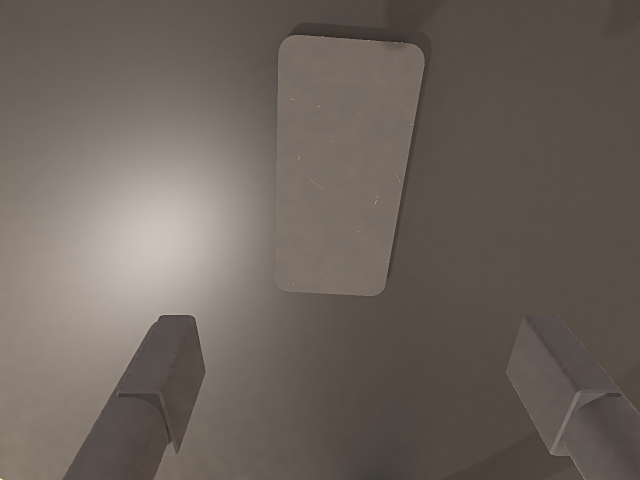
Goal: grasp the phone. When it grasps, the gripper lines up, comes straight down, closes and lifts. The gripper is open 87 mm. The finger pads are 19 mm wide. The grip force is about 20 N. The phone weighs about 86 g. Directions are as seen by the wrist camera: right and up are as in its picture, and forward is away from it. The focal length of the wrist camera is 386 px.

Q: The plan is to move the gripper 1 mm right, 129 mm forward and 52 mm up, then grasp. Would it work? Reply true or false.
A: true

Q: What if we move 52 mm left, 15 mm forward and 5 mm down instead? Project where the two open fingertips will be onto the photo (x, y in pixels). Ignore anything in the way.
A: (51, 346) and (325, 346)

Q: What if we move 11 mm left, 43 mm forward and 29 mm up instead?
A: (206, 240) and (429, 240)
